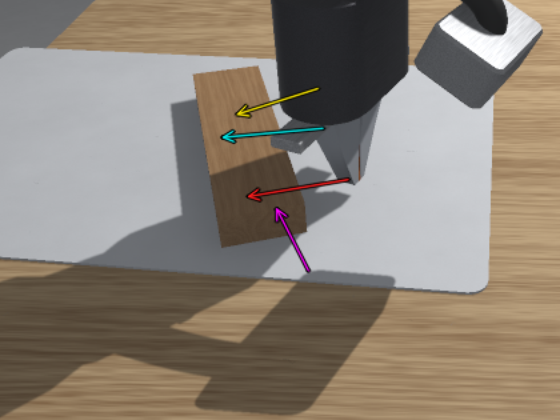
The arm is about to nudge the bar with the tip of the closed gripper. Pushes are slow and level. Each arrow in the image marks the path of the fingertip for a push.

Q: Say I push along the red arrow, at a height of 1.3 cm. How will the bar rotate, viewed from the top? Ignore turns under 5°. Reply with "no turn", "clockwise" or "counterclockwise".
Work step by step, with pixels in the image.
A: The push goes from [348, 179] to [248, 196].
In the image, it goes mostly left.
The center of mass is at [242, 143]. Projected to the push's height, it's at [242, 138].
The push's line passes below the center of mass.
Pushing left, below the center of mass, turns it clockwise.
Answer: clockwise
